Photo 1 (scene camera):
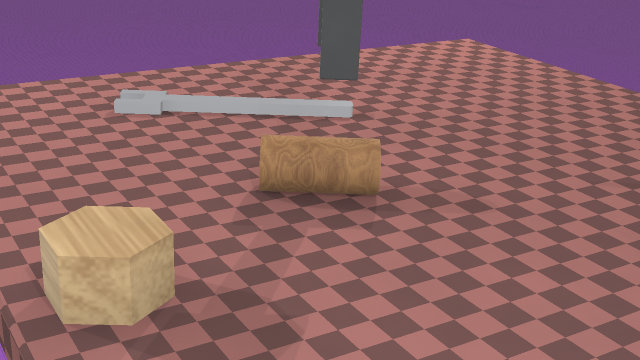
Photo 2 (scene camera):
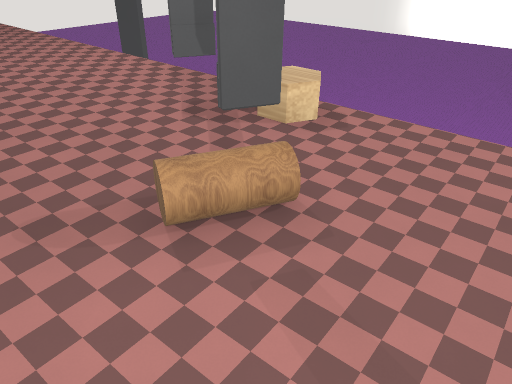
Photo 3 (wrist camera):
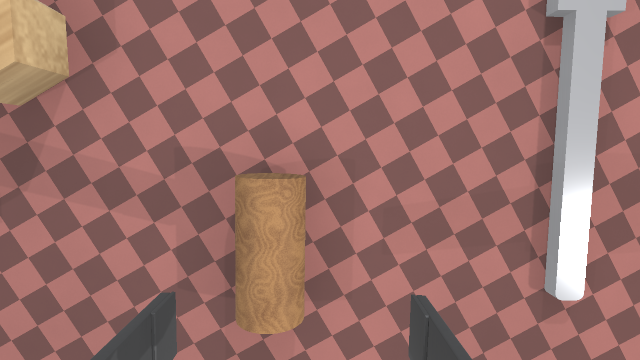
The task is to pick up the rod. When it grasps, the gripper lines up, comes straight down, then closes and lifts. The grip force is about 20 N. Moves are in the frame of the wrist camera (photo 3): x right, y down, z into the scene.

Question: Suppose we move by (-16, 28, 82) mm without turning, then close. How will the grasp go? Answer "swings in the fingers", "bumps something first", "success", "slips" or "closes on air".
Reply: success

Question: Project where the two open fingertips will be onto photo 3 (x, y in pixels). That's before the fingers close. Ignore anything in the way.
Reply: (207, 314) and (347, 315)
